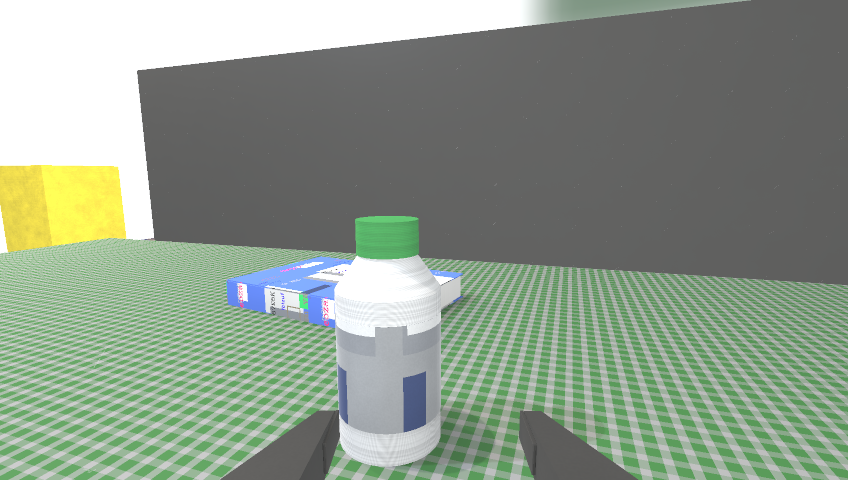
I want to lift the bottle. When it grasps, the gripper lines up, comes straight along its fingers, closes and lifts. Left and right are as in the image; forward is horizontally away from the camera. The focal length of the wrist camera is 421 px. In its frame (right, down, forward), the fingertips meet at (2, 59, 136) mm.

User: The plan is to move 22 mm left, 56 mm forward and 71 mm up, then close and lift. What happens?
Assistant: The fingers miss it, and close on air.
